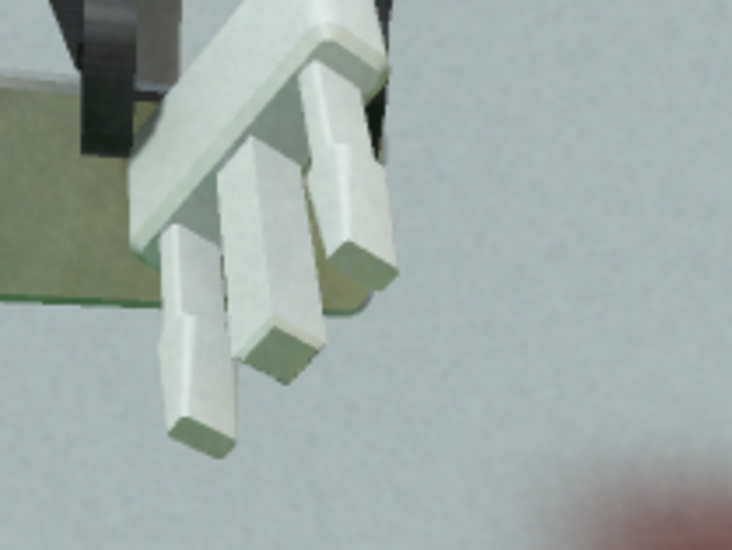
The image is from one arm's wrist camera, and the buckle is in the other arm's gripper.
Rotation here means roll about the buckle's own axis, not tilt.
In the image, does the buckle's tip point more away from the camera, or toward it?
Toward

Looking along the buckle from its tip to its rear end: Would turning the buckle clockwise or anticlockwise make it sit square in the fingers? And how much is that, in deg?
Anticlockwise, 31°

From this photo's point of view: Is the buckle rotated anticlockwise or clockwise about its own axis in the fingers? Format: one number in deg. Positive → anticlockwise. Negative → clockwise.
-31

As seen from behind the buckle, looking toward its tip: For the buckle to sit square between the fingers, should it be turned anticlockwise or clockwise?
Clockwise

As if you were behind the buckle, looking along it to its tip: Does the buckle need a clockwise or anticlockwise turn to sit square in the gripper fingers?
Clockwise
